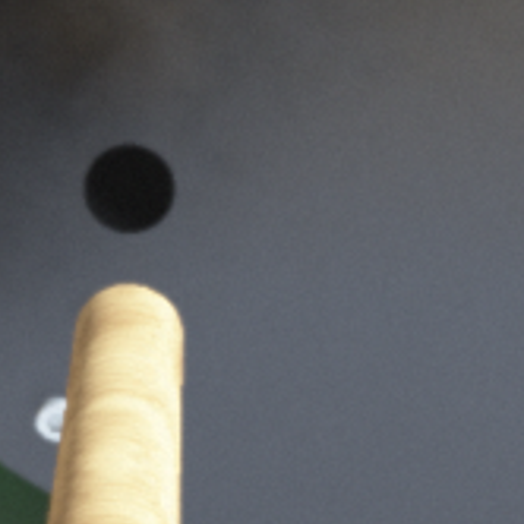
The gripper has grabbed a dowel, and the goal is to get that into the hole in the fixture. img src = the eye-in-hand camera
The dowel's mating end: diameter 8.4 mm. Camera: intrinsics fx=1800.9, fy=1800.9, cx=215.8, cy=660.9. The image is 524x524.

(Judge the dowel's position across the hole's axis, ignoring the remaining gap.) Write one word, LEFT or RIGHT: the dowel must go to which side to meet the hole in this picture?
RIGHT

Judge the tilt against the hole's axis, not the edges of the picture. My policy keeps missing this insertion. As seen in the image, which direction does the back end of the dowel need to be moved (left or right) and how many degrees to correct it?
Right, 4 degrees

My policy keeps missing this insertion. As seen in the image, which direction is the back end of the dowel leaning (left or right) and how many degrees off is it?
Left, 4 degrees
